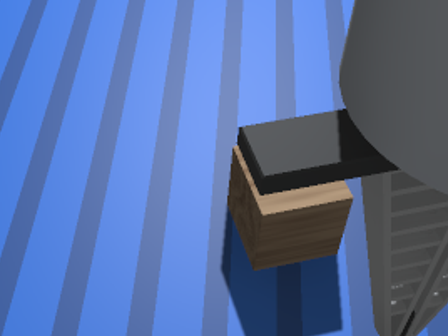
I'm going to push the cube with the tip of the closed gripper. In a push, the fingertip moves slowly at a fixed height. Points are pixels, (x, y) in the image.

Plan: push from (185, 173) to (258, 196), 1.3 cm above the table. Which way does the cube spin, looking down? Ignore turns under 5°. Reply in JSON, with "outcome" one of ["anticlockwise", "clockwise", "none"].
{"outcome": "clockwise"}
